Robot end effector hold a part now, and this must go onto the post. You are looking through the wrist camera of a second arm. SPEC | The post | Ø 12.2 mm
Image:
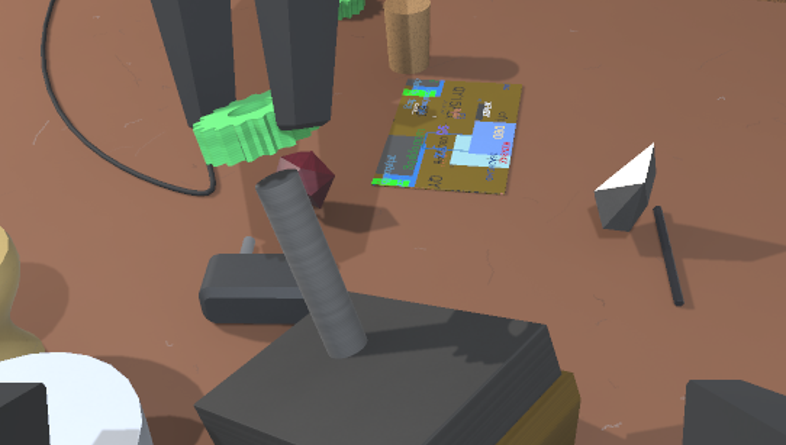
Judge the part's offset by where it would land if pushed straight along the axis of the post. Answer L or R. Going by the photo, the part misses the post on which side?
R
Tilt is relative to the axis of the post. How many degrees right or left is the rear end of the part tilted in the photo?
3° right.
